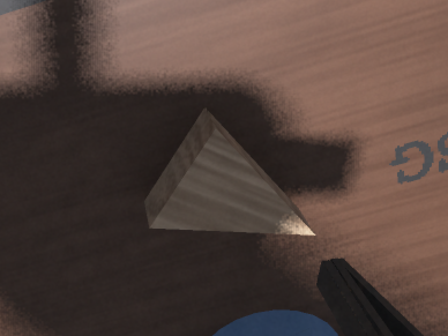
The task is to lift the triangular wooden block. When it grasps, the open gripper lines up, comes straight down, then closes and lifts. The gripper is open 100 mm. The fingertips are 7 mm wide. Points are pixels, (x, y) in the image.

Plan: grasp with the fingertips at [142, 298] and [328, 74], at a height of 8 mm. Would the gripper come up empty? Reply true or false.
false
